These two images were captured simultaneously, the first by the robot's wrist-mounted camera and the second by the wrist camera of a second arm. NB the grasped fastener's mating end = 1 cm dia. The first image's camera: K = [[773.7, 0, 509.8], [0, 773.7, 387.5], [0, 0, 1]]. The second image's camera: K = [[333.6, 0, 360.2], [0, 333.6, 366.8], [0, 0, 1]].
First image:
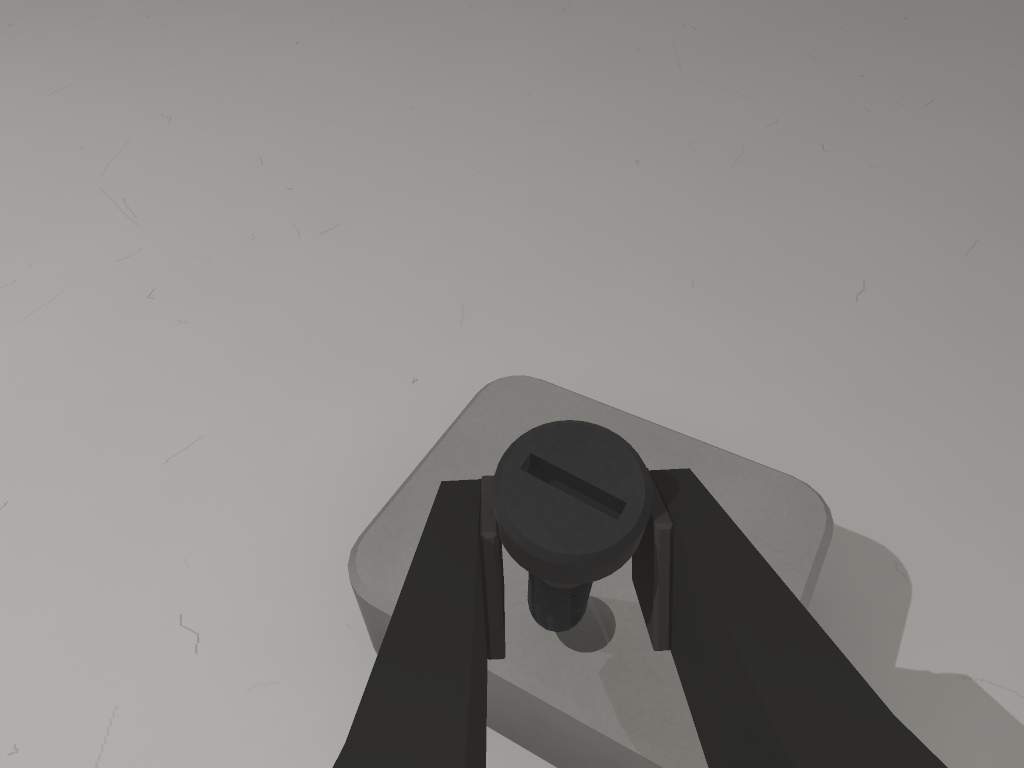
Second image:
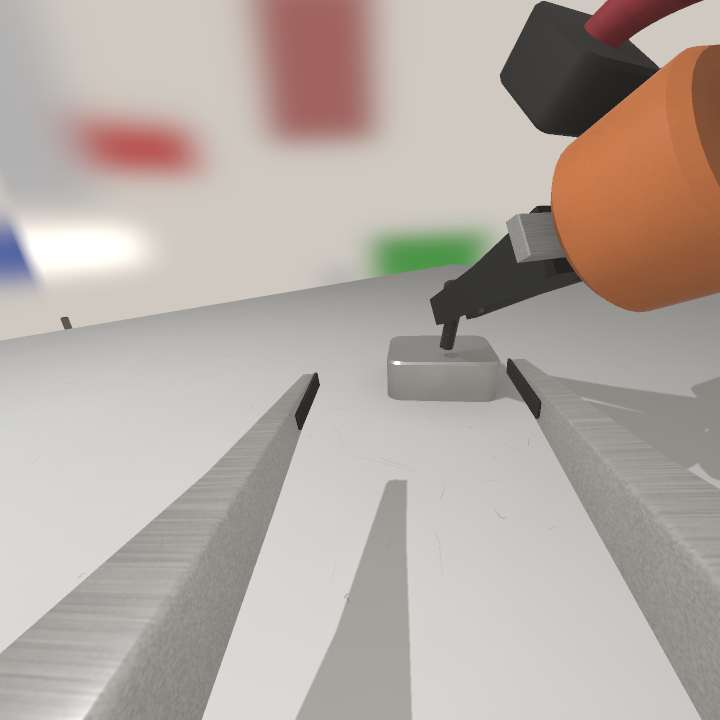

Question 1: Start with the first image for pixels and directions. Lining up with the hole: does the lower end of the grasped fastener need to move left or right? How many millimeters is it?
right, 4.9 mm

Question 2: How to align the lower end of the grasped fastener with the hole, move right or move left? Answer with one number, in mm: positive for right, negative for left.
4.9

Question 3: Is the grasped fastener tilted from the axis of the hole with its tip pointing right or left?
left

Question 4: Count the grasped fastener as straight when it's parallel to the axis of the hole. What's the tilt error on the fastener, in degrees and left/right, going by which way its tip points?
2° left

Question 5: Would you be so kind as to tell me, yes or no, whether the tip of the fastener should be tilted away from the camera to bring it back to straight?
No

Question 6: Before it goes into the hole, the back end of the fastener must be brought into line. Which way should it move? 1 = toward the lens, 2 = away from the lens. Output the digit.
2

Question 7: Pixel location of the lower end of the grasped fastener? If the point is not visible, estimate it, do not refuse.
[556, 603]

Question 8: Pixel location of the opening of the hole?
[584, 623]

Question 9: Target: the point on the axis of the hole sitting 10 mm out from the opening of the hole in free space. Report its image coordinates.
[586, 594]

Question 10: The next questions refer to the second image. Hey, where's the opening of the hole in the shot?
[451, 355]

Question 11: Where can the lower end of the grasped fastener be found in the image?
[446, 347]

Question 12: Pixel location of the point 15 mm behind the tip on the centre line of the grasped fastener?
[450, 328]

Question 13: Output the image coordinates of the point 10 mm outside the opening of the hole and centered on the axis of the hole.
[452, 342]

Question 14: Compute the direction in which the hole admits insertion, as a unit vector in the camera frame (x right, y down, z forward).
[0.05, 0.92, 0.38]

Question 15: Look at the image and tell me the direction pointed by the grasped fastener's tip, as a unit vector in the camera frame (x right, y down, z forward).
[-0.05, 0.84, 0.54]

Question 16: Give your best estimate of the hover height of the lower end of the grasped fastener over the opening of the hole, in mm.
7.2 mm

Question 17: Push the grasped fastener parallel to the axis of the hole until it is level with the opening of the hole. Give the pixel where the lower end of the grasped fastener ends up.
[445, 356]

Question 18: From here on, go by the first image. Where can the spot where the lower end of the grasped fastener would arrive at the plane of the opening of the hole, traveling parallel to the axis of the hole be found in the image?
[556, 623]
